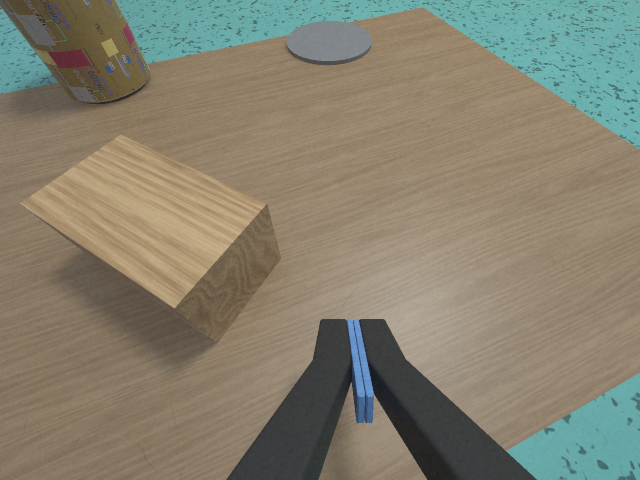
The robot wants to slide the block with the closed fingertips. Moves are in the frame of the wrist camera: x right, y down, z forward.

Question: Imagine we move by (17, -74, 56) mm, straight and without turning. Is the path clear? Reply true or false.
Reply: true
